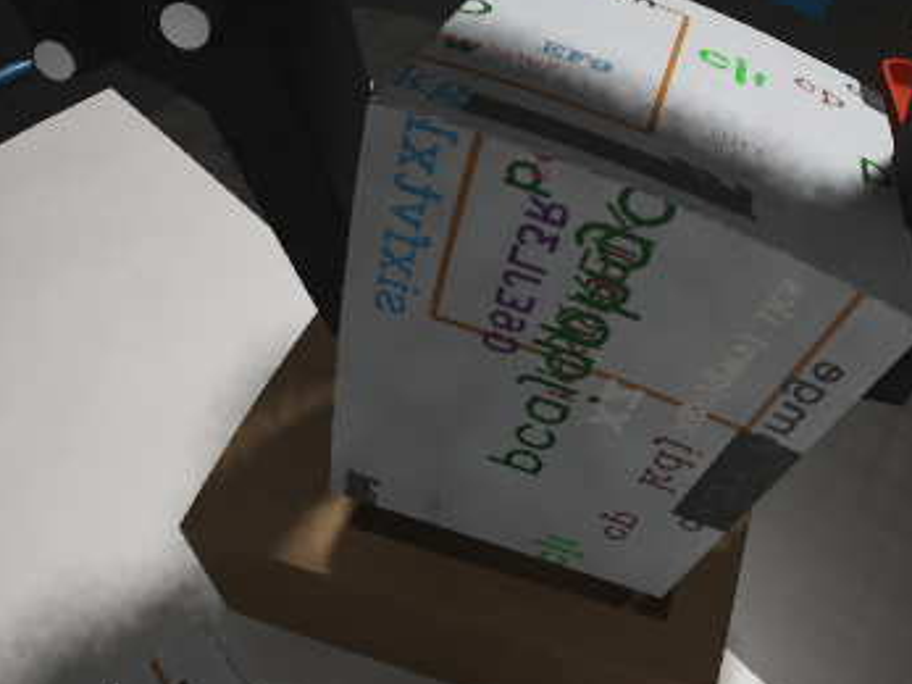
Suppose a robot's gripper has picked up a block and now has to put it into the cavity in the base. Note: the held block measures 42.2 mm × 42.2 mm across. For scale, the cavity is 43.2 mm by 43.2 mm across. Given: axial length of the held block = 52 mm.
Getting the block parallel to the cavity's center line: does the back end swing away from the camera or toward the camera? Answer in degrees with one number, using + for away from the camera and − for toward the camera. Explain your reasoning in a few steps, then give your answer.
If it were straight, the block would be seen about 41° from end-on
It's seen about 39° from end-on
Its back end leans 41 - 39 = 2° toward the camera, so its lower end points away from the camera
Final answer: 2

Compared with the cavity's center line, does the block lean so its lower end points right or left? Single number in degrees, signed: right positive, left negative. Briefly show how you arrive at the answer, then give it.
Lower end at (536, 412)
50 mm back along its center line: (689, 95)
If it were straight, that would be at (588, 61)
The difference has a component of 105.1 px right
At about 11.44 px/mm, that's 105.1 / 11.44 = 9.2 mm
Its back end leans asin(9.2 / 50) = 11° that way, so its lower end points left
Final answer: -11

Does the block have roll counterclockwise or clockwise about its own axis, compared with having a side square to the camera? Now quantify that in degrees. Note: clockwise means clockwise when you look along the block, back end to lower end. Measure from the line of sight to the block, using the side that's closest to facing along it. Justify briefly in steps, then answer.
Across its lower end, its midline runs from (387, 363) to (681, 464)
Square to the camera, that would run from (393, 353) to (678, 475)
So it's rolled about 5° counterclockwise
Final answer: Counterclockwise, 5°

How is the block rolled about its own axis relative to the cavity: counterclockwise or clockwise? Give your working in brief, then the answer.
Across its lower end, its midline runs from (387, 363) to (681, 464)
Matched to the cavity, that would run from (392, 354) to (679, 474)
So it's rolled about 5° counterclockwise
Final answer: Counterclockwise

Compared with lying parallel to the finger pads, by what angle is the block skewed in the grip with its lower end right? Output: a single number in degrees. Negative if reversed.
-19

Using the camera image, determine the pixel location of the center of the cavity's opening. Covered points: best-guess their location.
(551, 445)

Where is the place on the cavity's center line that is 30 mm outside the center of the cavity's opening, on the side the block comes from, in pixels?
(578, 281)

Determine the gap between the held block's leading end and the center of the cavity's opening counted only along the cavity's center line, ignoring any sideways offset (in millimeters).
6.6 mm

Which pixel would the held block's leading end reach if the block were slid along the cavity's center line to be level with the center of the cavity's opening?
(533, 442)
